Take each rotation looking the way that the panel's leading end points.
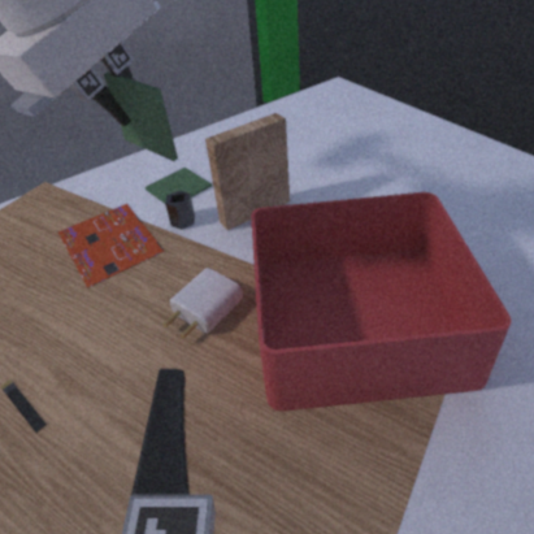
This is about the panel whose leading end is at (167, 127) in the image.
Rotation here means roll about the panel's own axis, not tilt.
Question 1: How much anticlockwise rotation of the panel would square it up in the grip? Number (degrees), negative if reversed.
-15
